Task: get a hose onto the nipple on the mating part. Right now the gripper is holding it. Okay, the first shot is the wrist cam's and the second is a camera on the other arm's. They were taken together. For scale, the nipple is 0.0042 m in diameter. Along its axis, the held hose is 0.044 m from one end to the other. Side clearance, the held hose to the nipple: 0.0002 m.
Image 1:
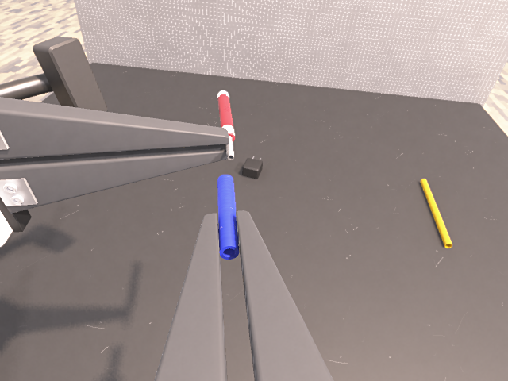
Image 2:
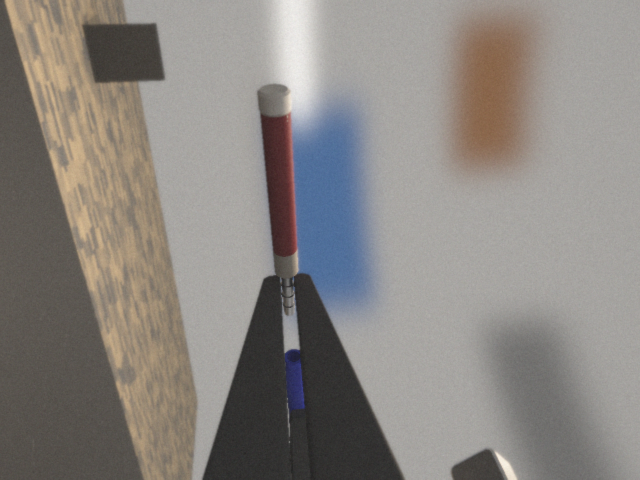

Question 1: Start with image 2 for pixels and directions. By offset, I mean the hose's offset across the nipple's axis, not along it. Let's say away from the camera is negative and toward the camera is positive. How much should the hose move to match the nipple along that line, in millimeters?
-3.7 mm
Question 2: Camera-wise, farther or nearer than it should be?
Nearer
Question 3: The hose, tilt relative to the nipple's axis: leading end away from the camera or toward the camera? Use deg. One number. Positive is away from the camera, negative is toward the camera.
1
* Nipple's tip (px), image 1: (230, 157)
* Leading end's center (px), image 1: (225, 180)
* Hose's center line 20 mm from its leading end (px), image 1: (226, 209)
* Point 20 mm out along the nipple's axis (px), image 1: (233, 181)
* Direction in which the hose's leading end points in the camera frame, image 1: [-0.09, -0.62, 0.78]
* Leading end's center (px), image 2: (293, 356)
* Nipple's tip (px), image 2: (289, 312)
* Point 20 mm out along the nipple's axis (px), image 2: (292, 349)
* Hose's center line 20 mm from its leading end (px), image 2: (296, 389)
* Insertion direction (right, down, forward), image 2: [-0.01, -0.77, -0.64]
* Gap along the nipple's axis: 19.1 mm
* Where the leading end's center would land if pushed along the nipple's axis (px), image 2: (291, 320)
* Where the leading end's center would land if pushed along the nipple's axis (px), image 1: (223, 157)
